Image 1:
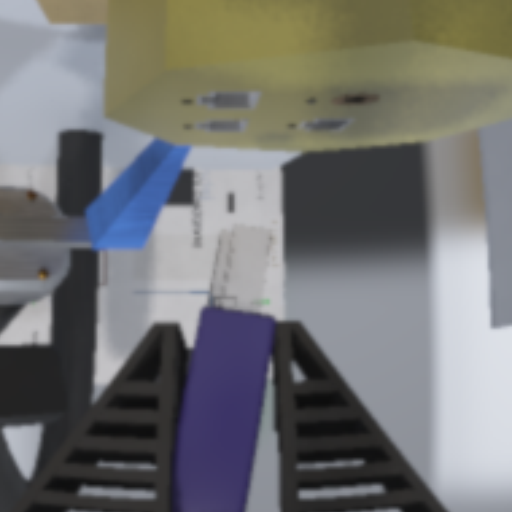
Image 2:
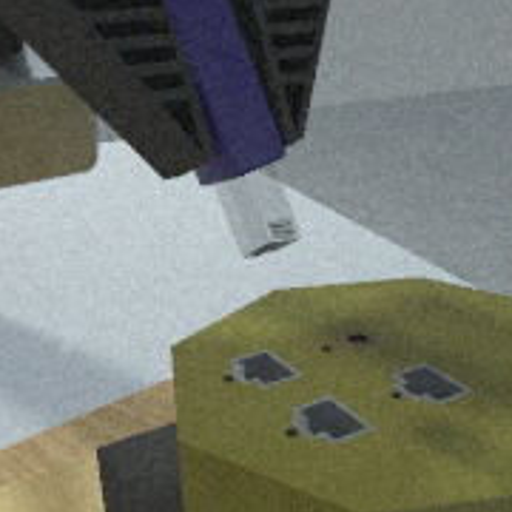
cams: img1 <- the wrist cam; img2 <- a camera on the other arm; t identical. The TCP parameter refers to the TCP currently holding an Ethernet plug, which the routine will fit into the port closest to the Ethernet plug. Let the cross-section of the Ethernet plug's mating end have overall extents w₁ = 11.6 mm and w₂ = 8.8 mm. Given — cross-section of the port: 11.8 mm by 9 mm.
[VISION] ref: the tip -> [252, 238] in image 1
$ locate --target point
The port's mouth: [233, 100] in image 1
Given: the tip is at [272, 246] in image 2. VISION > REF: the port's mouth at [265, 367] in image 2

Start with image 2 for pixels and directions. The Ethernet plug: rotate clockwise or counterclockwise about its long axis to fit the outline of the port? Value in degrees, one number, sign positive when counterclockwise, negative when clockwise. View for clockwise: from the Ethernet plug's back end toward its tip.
-5

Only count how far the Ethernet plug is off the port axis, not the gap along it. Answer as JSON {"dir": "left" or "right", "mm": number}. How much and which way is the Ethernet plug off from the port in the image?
{"dir": "right", "mm": 2}

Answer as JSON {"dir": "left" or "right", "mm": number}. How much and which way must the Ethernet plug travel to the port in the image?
{"dir": "left", "mm": 2}

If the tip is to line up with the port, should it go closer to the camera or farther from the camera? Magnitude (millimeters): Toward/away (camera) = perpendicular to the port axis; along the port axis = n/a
Closer, 2 mm

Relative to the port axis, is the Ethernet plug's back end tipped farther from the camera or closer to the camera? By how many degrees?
Farther, 11 degrees

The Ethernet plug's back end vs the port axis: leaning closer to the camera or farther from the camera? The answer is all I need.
Farther
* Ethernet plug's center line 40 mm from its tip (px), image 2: [191, 40]
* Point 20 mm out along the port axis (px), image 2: [261, 274]
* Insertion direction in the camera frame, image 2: [0.02, 0.92, 0.40]
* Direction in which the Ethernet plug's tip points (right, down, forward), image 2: [0.35, 0.91, 0.23]
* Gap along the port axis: 25 mm
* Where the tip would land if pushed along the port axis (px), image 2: [276, 363]
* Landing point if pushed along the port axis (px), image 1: [248, 100]
